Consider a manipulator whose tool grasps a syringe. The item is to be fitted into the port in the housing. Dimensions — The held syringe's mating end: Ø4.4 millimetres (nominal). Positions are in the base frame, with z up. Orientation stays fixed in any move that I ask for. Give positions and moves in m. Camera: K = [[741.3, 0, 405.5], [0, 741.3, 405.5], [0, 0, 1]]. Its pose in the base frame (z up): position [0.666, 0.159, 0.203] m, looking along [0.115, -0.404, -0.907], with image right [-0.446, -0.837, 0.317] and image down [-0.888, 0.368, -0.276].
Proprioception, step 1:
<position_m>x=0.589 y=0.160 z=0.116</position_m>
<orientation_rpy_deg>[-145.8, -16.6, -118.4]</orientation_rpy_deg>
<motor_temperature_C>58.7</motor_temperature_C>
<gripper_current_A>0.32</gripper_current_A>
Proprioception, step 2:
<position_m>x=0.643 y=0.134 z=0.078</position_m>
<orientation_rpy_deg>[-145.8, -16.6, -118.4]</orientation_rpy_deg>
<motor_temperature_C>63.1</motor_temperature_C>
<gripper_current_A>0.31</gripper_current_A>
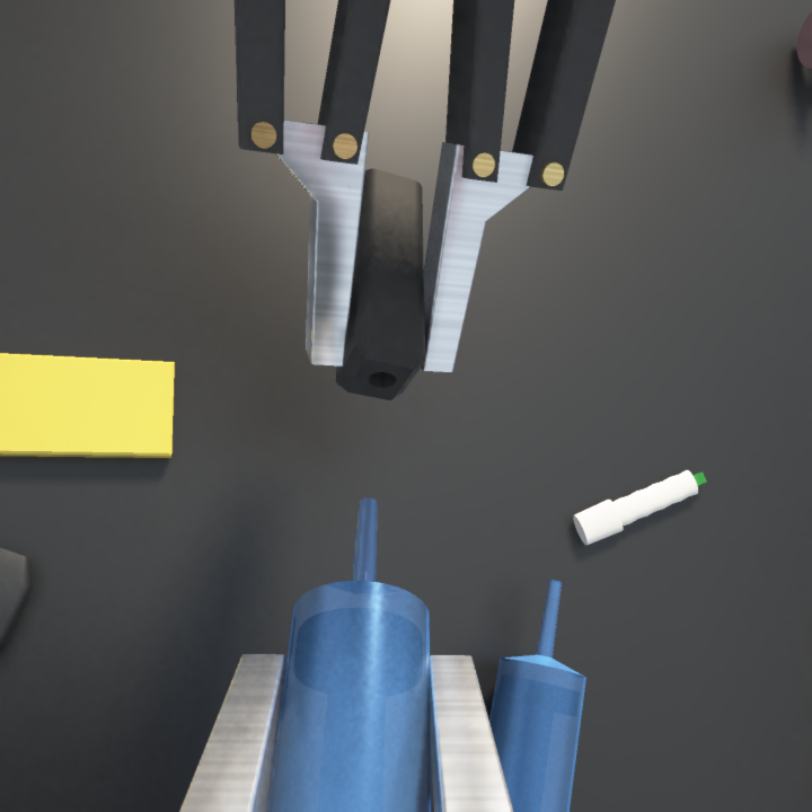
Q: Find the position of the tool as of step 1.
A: x=0.589 y=0.160 z=0.116
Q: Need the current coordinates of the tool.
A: x=0.643 y=0.134 z=0.078
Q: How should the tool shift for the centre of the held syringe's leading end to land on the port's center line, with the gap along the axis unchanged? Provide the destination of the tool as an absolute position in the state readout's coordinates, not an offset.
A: x=0.642 y=0.132 z=0.078
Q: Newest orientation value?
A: [-145.8, -16.6, -118.4]
